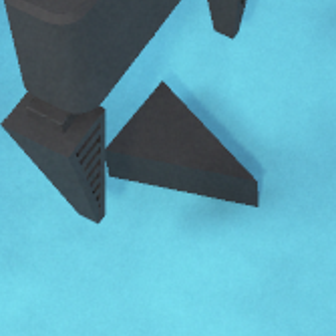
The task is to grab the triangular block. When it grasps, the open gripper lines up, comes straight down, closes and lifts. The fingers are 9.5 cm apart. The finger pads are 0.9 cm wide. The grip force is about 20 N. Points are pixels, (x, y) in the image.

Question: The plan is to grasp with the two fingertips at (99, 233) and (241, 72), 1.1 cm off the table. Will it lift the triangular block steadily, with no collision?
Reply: Yes.
